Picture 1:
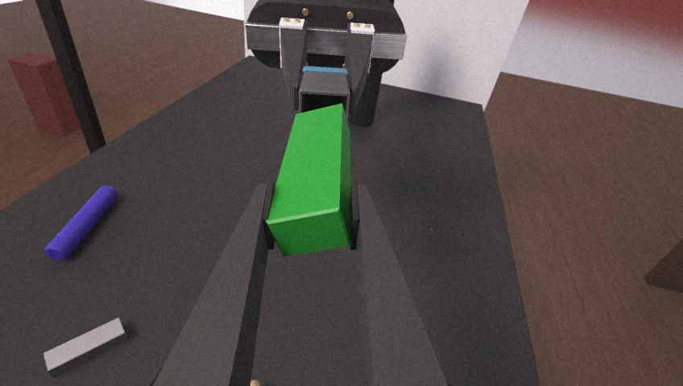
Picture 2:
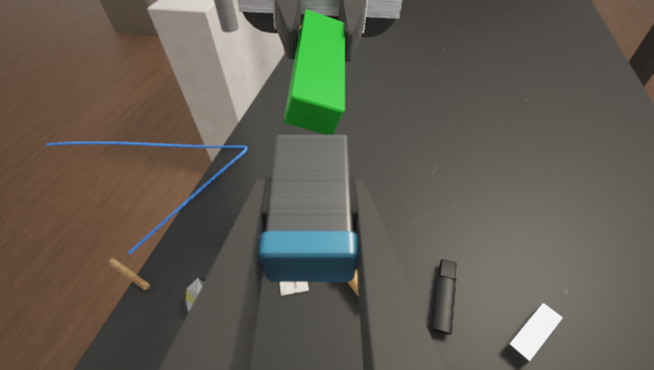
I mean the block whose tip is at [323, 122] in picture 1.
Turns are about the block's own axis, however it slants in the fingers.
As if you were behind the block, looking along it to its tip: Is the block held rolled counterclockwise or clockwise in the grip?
counterclockwise
